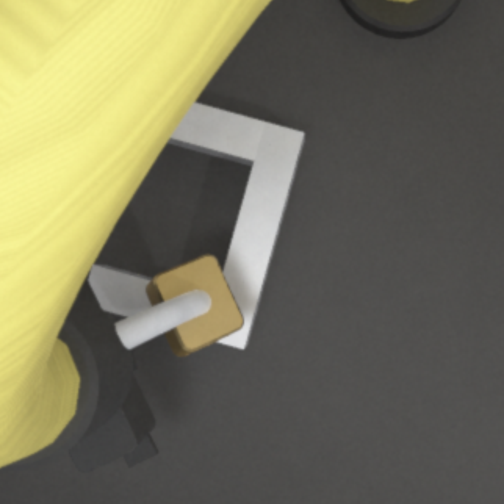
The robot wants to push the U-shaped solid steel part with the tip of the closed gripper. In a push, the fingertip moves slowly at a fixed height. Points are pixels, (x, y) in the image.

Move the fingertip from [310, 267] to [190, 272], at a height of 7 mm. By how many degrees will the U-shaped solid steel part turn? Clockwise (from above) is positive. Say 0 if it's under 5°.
30
